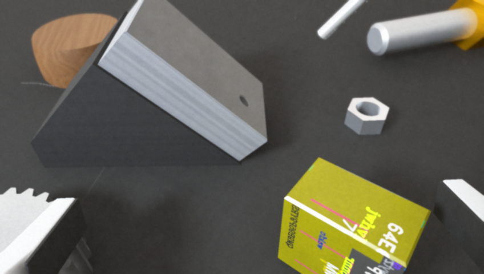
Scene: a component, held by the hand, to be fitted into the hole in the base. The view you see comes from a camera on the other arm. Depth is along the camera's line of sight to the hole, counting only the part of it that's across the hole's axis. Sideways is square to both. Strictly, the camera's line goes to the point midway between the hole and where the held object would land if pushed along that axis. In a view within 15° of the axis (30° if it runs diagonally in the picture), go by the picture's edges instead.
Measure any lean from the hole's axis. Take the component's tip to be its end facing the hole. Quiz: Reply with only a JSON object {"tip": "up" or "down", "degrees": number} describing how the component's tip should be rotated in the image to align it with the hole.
{"tip": "up", "degrees": 3.8}
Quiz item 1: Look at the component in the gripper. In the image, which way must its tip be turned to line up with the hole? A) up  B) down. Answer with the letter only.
A
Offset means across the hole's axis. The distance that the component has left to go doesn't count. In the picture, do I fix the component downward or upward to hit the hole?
Fix it downward in the picture.
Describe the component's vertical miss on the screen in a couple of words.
Too far up
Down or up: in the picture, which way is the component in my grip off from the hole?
up
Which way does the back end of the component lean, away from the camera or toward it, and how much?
Toward the camera, 9.6 degrees.
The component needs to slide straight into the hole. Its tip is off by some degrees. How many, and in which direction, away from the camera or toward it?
9.6 degrees, away from the camera.
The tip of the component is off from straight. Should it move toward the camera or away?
toward
